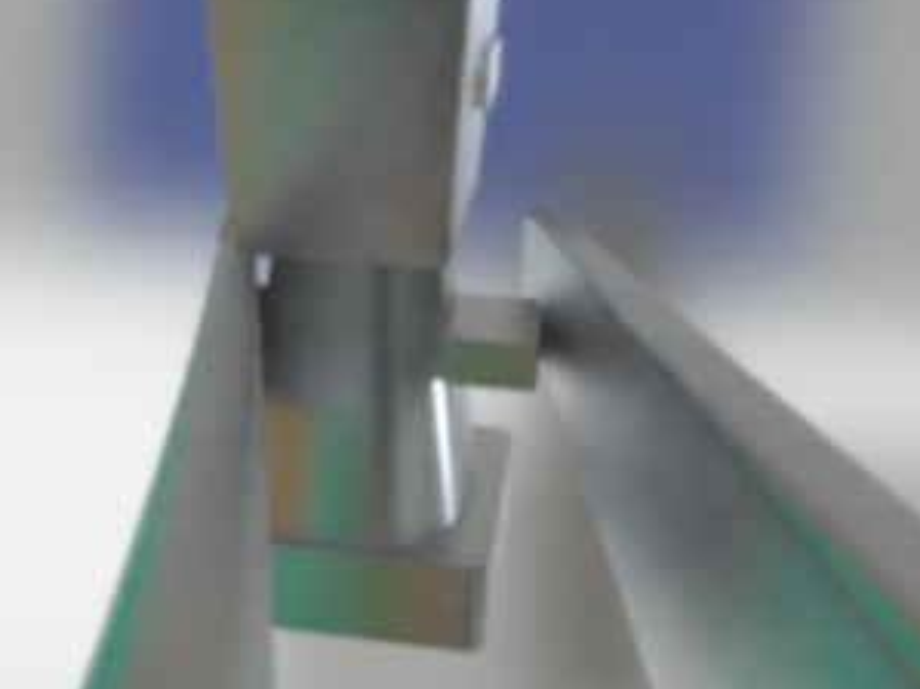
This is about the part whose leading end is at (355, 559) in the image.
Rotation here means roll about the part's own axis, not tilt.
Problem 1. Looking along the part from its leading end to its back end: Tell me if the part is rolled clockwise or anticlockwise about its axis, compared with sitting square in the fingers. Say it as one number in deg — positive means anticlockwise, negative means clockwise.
+14

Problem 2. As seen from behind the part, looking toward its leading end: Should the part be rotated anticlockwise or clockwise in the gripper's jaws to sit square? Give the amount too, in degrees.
14 degrees anticlockwise

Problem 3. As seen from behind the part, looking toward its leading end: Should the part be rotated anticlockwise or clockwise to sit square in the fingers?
Anticlockwise

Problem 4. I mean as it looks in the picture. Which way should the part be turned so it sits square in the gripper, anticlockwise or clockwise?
Anticlockwise
